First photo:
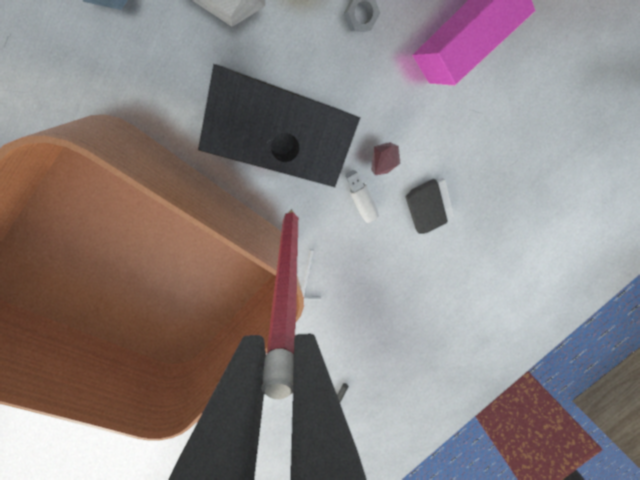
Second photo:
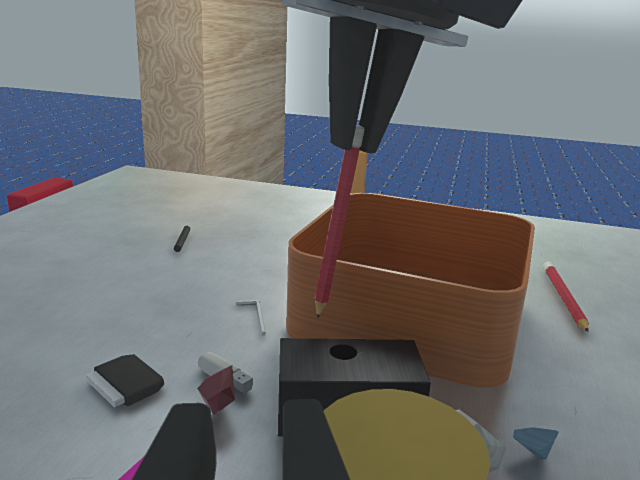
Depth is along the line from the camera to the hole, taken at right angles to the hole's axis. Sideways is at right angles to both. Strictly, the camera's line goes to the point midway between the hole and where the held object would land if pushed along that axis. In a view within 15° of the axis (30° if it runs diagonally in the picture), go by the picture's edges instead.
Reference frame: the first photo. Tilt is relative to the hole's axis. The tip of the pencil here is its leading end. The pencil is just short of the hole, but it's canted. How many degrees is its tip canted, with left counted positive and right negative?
-10°
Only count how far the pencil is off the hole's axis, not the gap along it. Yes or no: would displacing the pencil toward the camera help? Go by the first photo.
Yes
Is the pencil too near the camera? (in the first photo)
No
